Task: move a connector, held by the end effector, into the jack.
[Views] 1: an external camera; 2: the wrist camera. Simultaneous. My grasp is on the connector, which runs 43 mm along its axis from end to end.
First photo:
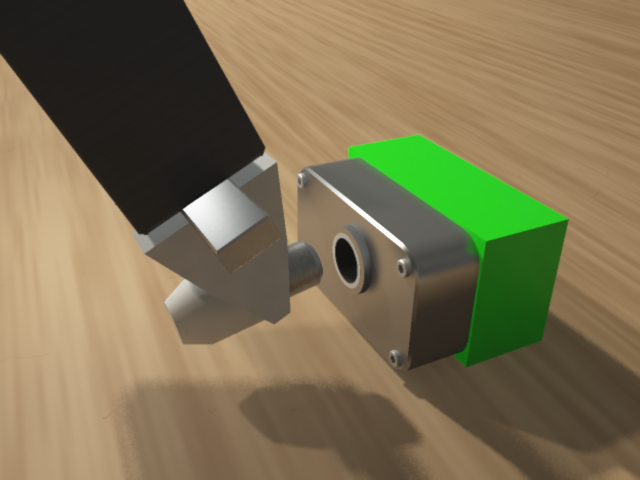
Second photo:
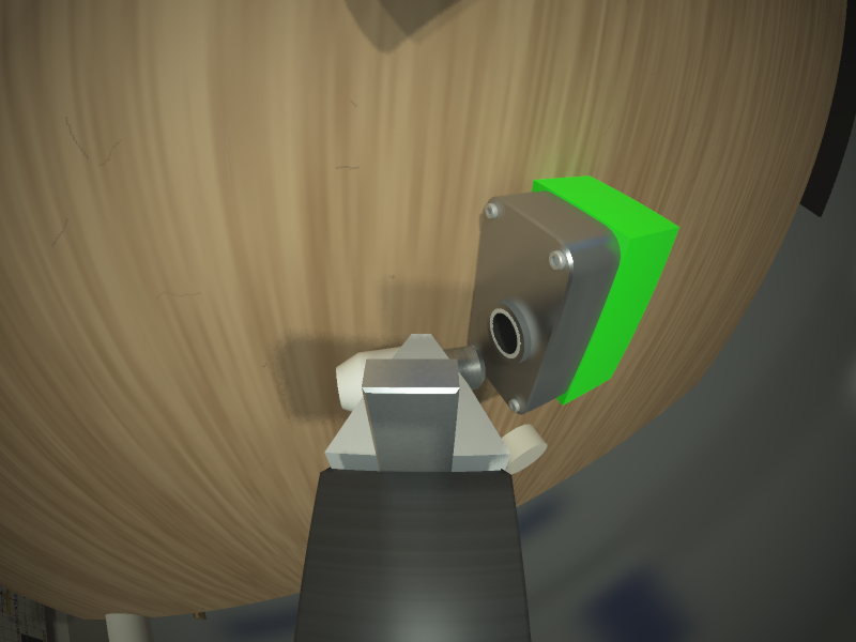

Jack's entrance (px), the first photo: (346, 260)
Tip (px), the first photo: (315, 259)
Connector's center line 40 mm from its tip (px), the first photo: (184, 318)
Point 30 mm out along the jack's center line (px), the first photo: (253, 284)
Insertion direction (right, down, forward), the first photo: [0.89, -0.21, 0.40]
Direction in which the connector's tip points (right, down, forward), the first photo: [0.88, -0.39, 0.28]
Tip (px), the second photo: (479, 365)
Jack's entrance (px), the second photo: (504, 333)
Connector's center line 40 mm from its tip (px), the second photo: (350, 386)
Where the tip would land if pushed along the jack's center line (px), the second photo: (512, 353)
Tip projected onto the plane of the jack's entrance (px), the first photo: (353, 250)
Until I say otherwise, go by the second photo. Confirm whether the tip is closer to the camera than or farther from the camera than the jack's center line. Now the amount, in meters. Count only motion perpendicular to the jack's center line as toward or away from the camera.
0.000 m
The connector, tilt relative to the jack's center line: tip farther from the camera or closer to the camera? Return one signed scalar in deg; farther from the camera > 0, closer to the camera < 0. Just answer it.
-7.0
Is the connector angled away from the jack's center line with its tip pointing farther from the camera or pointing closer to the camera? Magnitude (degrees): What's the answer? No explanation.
Closer, 7.0 deg
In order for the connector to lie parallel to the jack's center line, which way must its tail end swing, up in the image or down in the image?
Down
